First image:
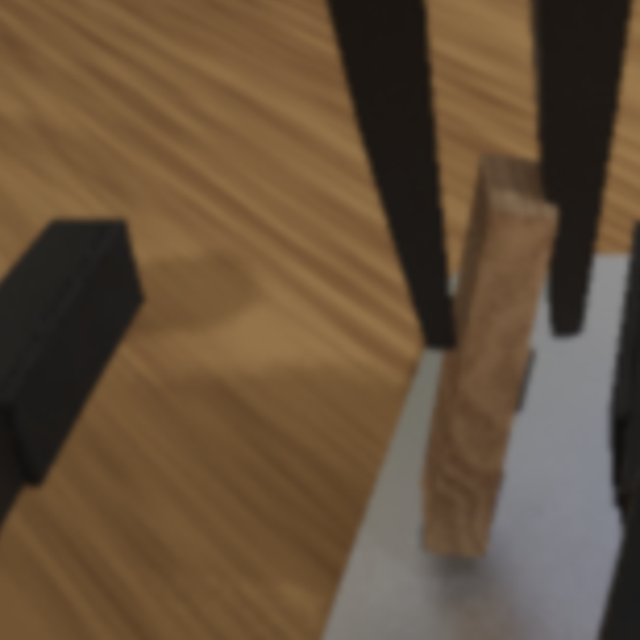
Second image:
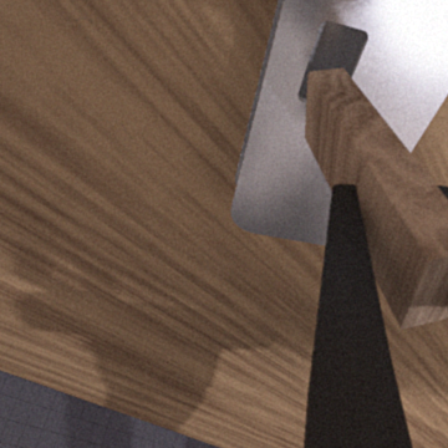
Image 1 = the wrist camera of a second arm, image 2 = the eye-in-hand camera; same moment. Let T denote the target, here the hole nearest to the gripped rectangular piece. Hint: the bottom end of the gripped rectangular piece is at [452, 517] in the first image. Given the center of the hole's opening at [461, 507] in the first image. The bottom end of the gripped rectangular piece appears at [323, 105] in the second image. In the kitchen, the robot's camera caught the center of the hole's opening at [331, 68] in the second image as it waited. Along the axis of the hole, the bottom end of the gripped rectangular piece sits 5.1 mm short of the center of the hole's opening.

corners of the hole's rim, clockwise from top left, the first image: [437, 465], [507, 468], [486, 553], [411, 550]
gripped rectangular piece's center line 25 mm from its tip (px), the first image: [474, 399]
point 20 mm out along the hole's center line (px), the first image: [450, 419]
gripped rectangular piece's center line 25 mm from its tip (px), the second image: [355, 156]
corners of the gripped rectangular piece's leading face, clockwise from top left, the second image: [308, 71], [345, 67], [336, 134], [304, 138]
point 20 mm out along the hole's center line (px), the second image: [337, 107]
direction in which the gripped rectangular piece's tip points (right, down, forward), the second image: [-0.25, -0.67, 0.70]
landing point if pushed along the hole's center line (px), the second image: [322, 95]
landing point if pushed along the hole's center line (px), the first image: [455, 539]
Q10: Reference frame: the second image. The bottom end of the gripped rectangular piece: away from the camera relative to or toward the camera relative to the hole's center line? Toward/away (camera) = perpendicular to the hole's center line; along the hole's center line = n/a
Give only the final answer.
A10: away
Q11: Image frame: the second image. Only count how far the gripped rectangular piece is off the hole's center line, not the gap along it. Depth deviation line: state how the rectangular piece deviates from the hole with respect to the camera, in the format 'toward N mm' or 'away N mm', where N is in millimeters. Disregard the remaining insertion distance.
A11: away 8.3 mm
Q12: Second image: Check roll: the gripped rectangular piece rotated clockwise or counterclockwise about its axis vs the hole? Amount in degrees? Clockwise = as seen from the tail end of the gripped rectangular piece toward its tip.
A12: 14 degrees counterclockwise
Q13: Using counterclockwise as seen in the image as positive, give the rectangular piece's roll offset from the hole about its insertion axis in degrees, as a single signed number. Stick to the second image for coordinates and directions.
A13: 14
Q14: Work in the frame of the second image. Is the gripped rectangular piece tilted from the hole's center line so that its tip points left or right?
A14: left
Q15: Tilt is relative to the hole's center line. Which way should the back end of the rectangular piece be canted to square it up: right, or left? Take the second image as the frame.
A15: It should be canted left.
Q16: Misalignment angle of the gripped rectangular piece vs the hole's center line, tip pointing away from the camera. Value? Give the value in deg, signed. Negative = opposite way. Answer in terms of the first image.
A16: -2
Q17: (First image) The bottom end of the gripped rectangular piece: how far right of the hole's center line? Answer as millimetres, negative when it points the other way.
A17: -1.9
